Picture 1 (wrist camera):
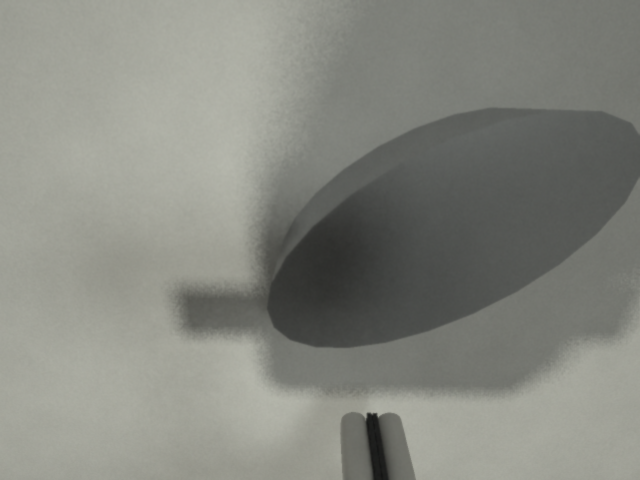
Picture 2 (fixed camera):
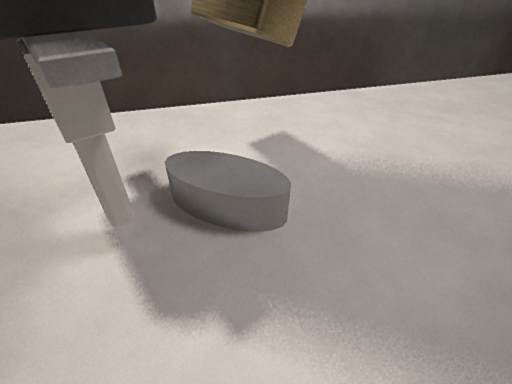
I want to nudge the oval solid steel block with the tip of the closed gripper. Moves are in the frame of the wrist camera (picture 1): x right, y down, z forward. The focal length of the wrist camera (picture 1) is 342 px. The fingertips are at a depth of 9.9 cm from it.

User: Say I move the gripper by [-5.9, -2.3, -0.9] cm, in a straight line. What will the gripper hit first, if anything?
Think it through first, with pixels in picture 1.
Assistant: Path of the gripper's tip: [370, 427] to [151, 358]
Height above the table: 2.0 cm to 2.0 cm
Nothing is in the way.
Answer: Nothing

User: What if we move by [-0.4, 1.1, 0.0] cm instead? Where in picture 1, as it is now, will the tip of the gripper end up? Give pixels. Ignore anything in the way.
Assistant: [356, 464]

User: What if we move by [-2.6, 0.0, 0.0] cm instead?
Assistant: [279, 427]
